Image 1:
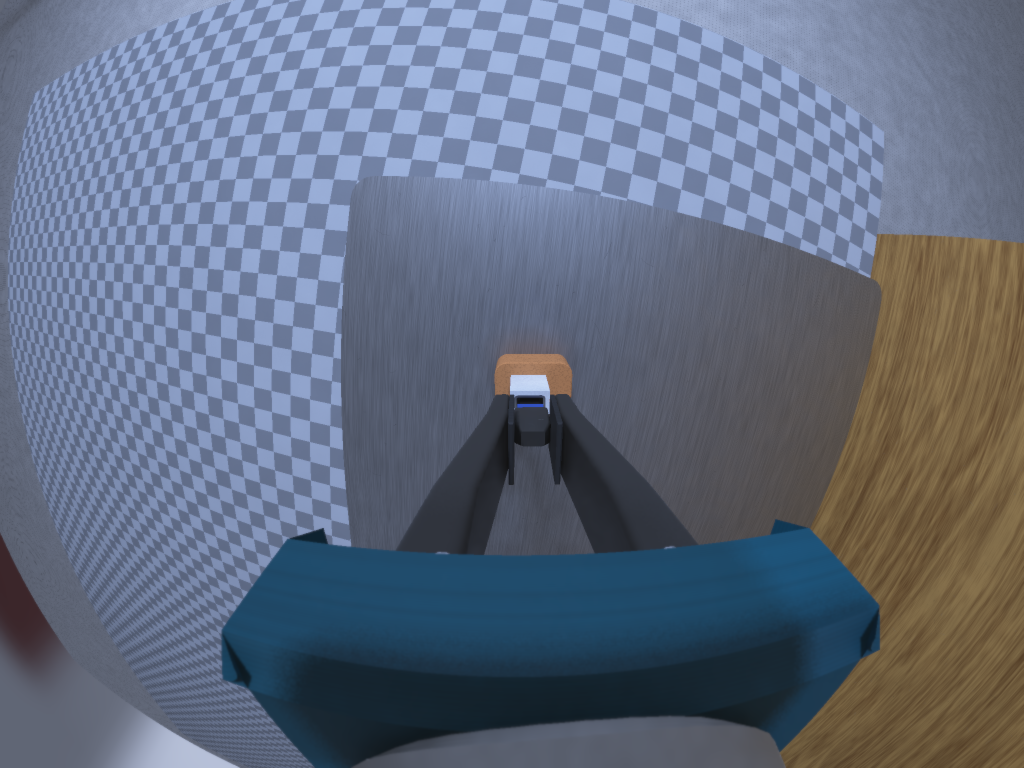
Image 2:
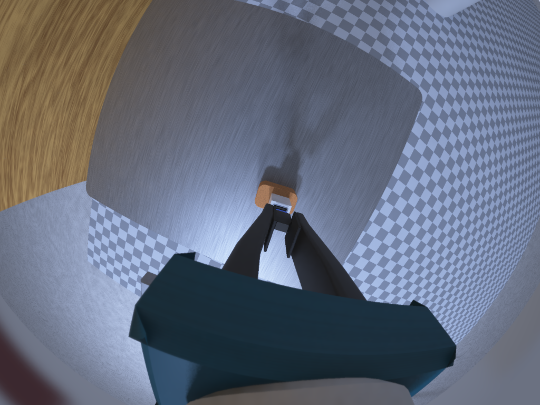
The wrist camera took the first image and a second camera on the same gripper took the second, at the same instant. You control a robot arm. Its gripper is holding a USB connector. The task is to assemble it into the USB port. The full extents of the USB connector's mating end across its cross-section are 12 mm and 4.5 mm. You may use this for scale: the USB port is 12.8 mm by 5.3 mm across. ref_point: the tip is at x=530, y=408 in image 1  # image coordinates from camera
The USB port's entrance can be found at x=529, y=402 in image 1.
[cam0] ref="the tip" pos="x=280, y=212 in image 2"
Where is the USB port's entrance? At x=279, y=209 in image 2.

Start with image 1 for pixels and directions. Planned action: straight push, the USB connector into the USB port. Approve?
Yes. It's lined up and straight, so slide it straight in.
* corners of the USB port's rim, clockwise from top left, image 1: x=516, y=397, x=543, y=397, x=542, y=407, x=516, y=407
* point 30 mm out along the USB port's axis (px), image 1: x=532, y=425
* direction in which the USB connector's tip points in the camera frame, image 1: [0.01, -0.30, 0.95]
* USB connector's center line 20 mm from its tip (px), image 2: x=281, y=220
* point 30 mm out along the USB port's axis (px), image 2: x=281, y=220
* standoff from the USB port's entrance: 8.5 mm
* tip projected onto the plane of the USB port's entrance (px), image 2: x=279, y=209
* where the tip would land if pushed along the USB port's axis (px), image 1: x=529, y=402
